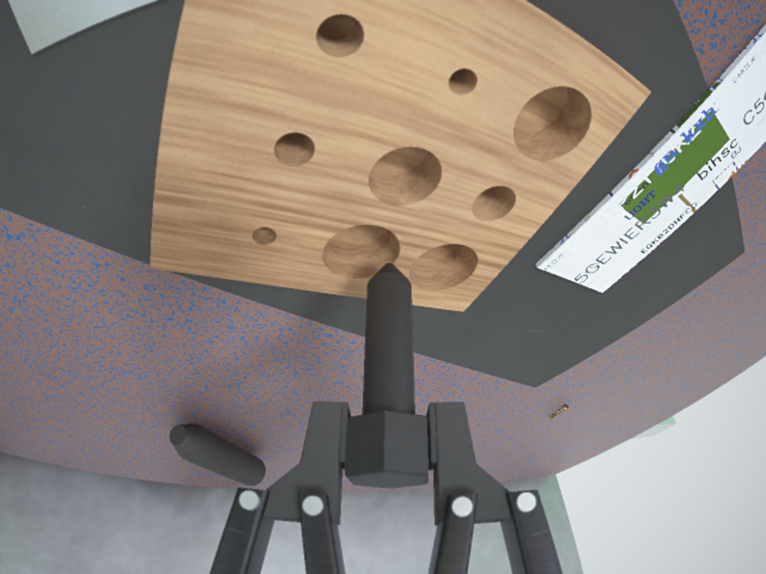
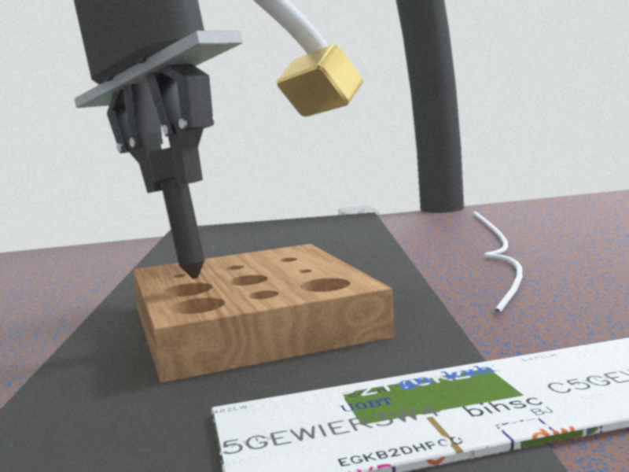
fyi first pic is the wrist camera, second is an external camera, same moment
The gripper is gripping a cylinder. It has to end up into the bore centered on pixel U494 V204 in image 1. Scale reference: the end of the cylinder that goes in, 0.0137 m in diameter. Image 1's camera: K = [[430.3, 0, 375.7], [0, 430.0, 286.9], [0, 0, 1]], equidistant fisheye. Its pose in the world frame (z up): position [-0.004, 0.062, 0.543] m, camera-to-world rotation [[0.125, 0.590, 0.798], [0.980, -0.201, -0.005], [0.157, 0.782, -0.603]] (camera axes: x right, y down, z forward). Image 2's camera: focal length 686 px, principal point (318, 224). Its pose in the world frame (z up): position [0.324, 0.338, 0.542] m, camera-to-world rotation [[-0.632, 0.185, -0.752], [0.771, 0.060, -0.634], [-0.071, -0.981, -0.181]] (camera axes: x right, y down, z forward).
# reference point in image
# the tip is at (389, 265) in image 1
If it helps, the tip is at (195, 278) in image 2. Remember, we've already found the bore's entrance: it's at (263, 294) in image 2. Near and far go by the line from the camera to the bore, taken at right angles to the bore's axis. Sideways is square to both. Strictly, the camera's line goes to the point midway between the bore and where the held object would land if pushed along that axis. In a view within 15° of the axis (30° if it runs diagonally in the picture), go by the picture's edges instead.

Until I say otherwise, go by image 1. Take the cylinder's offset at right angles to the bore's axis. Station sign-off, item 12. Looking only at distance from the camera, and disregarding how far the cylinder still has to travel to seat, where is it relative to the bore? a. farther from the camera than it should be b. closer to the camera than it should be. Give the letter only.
a
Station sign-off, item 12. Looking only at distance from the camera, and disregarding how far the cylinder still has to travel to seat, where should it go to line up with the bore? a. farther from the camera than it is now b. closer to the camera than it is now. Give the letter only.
b
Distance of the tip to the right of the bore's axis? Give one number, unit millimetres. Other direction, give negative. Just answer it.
-38.5
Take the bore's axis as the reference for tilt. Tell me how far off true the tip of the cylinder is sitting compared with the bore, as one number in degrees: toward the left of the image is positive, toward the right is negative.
-9.9°
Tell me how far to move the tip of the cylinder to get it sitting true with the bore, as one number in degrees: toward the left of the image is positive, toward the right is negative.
9.9°
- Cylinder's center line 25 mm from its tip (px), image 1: (389, 333)
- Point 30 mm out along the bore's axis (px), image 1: (529, 275)
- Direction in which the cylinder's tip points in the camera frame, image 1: [0.02, -0.80, 0.60]
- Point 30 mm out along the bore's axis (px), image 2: (258, 235)
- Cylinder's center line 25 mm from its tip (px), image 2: (184, 231)
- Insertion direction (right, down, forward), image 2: [0.07, 0.98, 0.18]
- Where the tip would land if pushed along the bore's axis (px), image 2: (196, 291)
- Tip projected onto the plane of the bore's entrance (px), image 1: (385, 249)
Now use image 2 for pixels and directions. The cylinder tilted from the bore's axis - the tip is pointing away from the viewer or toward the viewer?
Toward
